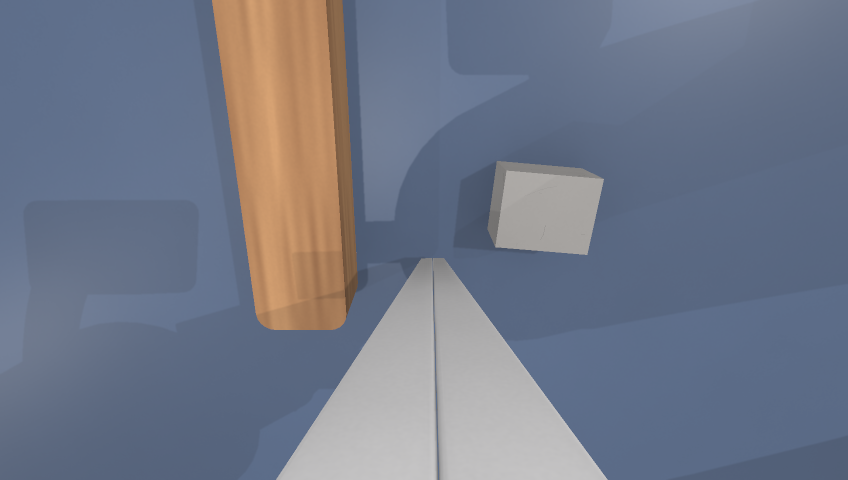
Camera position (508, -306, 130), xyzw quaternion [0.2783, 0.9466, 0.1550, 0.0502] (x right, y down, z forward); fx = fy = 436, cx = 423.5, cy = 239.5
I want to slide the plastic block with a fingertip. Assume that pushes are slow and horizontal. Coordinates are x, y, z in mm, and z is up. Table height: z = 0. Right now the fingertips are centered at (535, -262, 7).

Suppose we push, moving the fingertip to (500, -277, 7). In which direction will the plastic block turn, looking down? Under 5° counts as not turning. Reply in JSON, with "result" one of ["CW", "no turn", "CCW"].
{"result": "CW"}

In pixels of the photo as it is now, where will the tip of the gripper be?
(508, 164)

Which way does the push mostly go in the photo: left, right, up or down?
up

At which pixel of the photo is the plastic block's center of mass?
(540, 206)

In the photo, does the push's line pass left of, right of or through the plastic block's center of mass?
Left of it
